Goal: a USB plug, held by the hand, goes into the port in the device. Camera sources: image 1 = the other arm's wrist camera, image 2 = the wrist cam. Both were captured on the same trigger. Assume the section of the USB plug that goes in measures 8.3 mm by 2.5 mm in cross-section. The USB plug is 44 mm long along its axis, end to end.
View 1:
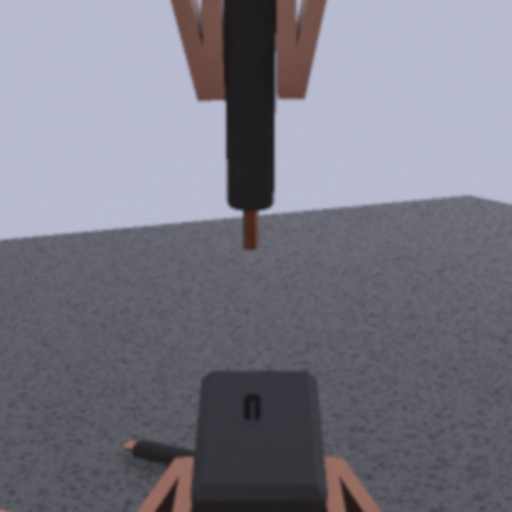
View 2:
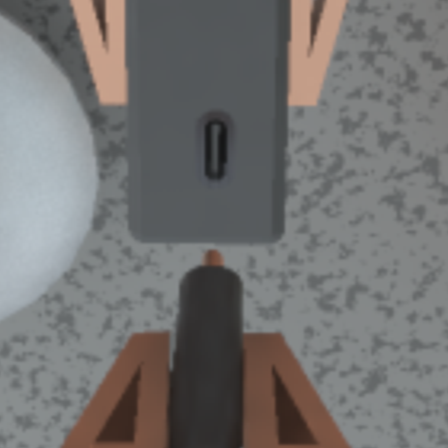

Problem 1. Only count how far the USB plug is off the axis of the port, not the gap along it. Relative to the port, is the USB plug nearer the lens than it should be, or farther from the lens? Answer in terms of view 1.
Farther
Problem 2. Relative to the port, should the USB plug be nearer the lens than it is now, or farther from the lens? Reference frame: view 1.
Nearer
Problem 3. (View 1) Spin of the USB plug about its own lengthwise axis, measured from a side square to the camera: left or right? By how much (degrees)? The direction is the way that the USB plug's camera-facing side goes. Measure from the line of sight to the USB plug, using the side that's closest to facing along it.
0 deg
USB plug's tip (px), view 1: (250, 241)
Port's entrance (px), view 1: (252, 407)
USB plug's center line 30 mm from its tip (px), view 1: (250, 45)
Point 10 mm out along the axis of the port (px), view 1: (252, 357)
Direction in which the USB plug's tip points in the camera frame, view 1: [0.00, 0.83, 0.55]
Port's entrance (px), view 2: (215, 150)
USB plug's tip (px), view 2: (212, 279)
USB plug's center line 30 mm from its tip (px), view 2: (206, 409)
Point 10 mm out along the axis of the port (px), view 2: (214, 177)
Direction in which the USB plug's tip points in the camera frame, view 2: [0.04, -0.47, 0.88]
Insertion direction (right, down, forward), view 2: [0.04, -0.45, 0.89]
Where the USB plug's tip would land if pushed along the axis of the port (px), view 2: (216, 191)
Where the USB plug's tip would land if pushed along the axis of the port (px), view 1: (251, 389)
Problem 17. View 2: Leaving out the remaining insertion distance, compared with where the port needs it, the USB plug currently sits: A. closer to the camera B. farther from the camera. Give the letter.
B
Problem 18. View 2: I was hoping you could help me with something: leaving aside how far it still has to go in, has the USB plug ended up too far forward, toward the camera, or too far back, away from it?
back
